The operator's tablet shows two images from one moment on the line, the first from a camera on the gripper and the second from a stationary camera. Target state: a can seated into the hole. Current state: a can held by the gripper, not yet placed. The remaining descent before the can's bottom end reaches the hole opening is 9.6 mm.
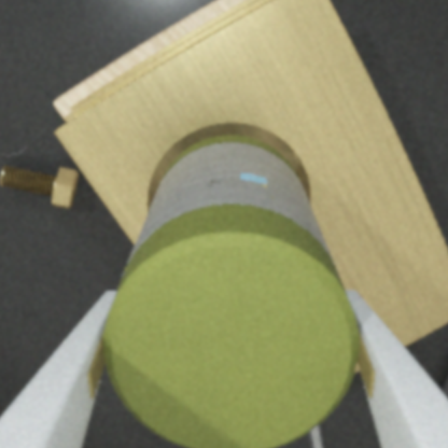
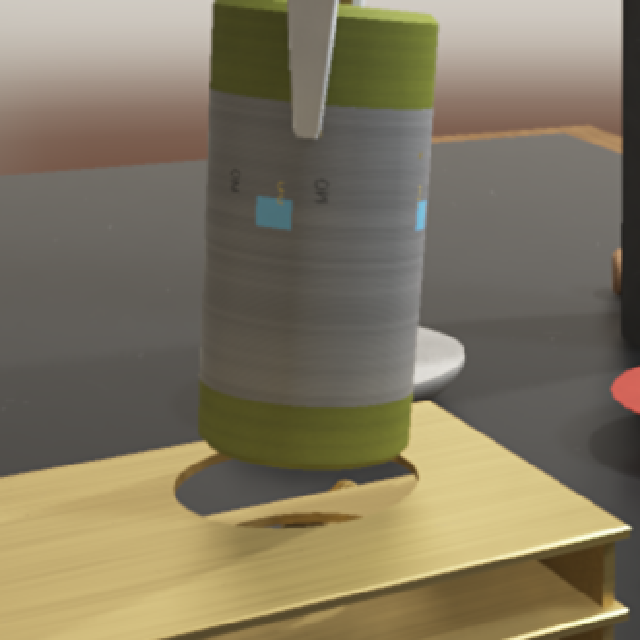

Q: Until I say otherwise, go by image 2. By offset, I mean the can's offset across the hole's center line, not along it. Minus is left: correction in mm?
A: -2.2 mm
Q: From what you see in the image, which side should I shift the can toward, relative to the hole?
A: The left
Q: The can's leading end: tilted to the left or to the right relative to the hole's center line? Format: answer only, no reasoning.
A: Left
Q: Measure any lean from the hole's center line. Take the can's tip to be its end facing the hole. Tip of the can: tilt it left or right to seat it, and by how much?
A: Right by 6°
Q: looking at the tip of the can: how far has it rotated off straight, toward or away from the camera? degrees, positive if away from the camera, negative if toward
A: -5°
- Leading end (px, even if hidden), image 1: [230, 206]
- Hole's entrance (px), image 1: [229, 202]
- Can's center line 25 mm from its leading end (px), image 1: [230, 230]
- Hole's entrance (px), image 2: [297, 480]
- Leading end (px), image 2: [304, 442]
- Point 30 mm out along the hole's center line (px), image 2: [290, 364]
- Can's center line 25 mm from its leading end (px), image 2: [309, 343]
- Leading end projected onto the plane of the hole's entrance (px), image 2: [306, 479]
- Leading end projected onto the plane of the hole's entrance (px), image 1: [228, 197]
